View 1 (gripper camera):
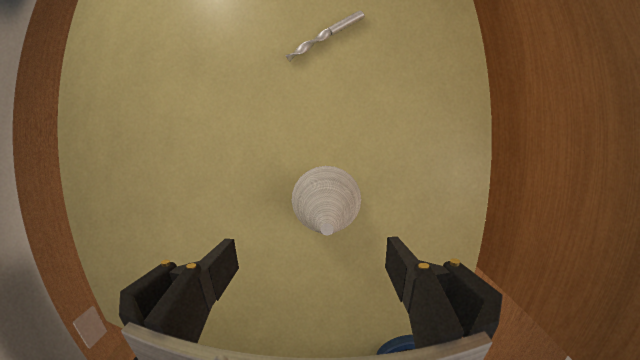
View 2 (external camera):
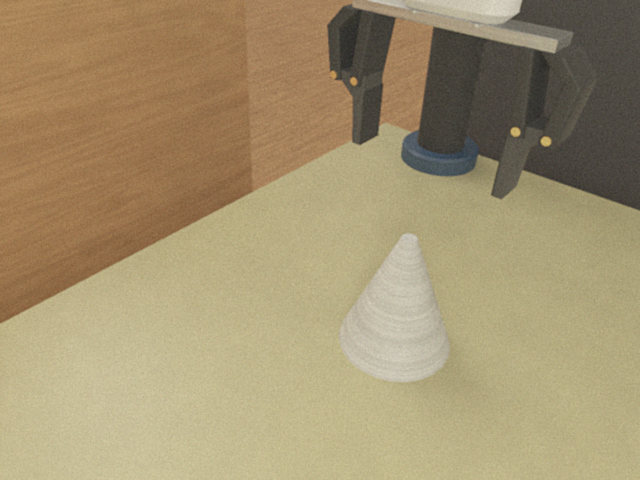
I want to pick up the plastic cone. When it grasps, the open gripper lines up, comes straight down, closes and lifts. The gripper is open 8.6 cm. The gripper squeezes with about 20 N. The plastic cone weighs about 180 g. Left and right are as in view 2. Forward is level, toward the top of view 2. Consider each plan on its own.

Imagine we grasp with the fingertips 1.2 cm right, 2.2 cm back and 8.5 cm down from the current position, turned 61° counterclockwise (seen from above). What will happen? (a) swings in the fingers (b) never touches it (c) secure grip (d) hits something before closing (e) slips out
b

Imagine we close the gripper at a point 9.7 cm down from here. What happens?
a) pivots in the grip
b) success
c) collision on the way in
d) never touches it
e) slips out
b

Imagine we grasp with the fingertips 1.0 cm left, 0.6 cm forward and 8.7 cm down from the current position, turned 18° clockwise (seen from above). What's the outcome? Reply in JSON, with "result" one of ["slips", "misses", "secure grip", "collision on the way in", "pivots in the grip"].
{"result": "secure grip"}

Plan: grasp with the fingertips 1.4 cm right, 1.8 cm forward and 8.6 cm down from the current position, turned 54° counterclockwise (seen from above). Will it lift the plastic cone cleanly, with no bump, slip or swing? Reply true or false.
true

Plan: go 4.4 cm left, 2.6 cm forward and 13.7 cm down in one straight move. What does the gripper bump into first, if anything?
The plastic cone

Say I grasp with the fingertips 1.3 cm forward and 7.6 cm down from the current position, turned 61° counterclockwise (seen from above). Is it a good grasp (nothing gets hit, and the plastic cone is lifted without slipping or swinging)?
Yes

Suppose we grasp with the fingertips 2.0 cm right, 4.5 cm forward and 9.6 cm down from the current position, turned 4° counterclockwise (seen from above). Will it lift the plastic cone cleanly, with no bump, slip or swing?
No.

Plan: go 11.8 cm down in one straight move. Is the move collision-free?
Yes

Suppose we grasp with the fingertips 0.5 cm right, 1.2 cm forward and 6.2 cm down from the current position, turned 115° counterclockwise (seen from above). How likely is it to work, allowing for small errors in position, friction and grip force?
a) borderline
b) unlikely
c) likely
a
